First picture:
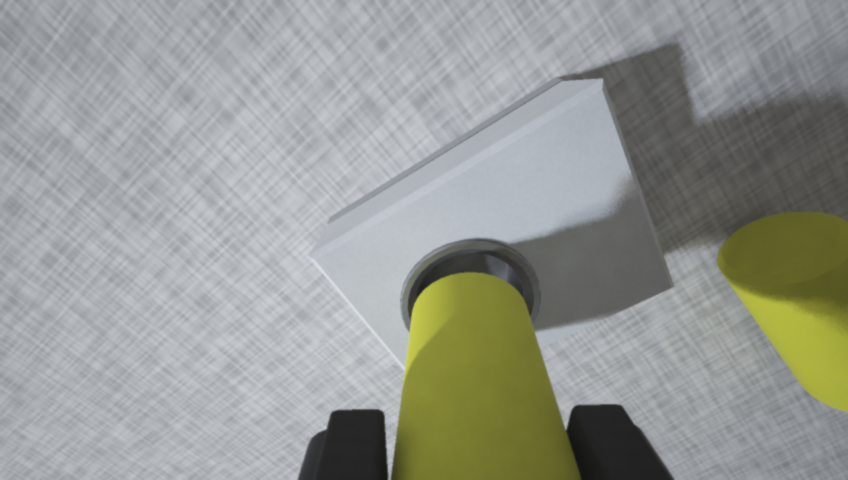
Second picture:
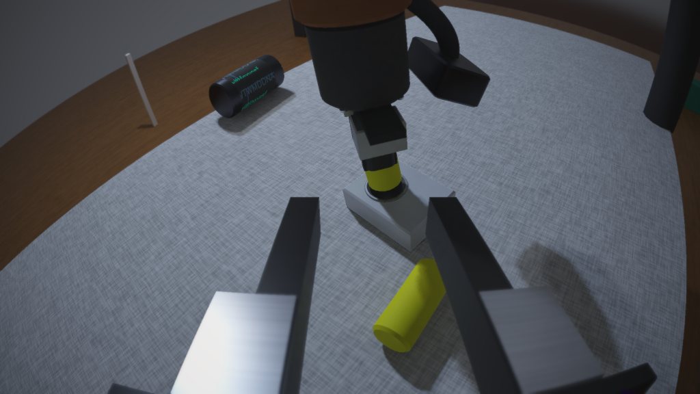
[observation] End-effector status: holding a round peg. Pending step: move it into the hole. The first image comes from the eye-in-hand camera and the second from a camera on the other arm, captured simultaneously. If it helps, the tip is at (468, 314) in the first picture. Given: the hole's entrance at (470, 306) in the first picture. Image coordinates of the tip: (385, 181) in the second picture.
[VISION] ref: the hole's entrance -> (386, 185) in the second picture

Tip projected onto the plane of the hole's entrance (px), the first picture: (466, 306)
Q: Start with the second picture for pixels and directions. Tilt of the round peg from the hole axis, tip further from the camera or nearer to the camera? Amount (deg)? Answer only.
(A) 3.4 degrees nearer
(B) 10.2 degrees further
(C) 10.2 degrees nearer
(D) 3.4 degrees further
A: A
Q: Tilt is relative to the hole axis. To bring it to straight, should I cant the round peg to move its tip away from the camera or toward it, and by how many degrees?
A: Tip away from the camera, 3.4°
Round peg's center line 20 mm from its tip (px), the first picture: (475, 387)
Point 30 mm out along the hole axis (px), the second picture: (382, 155)
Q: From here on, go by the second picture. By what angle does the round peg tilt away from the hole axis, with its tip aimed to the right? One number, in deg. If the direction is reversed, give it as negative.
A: 6.0
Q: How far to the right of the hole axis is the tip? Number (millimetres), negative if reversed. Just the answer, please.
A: 0
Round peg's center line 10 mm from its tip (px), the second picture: (382, 171)
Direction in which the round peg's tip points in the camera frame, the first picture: [0.05, -0.49, 0.87]
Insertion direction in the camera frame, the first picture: [-0.03, -0.41, 0.91]
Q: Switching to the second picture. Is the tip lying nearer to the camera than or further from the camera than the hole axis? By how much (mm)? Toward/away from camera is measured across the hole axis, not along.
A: 1 mm further
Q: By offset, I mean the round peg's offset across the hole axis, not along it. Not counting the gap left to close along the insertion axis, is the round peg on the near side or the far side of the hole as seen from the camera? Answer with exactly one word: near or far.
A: far
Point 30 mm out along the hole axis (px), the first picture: (498, 413)
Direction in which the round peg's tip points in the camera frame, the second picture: [0.25, 0.71, 0.66]
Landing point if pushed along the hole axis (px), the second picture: (385, 184)
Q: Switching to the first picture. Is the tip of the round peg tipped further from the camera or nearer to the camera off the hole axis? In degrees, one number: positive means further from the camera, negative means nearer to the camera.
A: -3.9
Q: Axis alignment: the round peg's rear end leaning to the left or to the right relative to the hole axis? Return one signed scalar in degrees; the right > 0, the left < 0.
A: -5.7
